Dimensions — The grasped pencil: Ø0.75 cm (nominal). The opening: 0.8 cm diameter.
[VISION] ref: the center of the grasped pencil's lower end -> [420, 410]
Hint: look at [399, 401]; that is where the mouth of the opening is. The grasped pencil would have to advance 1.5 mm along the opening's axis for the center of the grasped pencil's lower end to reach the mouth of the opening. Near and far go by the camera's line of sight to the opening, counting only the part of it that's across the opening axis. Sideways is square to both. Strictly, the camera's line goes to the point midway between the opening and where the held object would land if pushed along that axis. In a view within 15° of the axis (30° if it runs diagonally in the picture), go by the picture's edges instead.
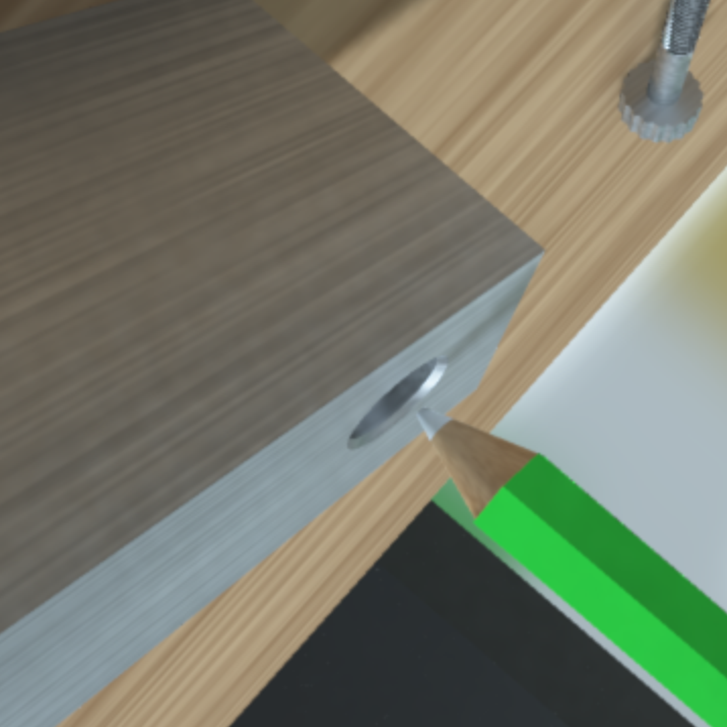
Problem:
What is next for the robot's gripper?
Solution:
It's lined up and straight, so slide it straight in.
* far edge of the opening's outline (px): [409, 409]
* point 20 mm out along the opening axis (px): [594, 569]
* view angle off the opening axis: 76°
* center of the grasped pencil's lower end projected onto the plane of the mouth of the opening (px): [405, 398]
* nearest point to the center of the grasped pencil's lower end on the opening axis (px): [414, 414]
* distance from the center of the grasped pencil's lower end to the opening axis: 0.6 mm
